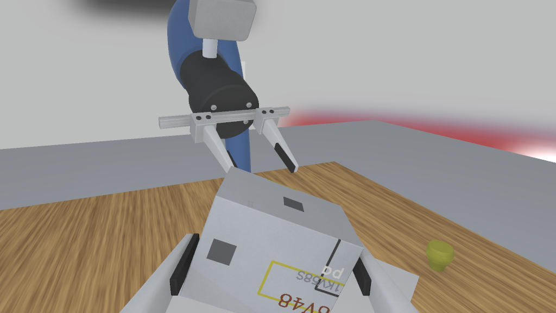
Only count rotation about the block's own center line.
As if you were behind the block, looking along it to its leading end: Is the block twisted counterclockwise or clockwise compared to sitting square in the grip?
clockwise
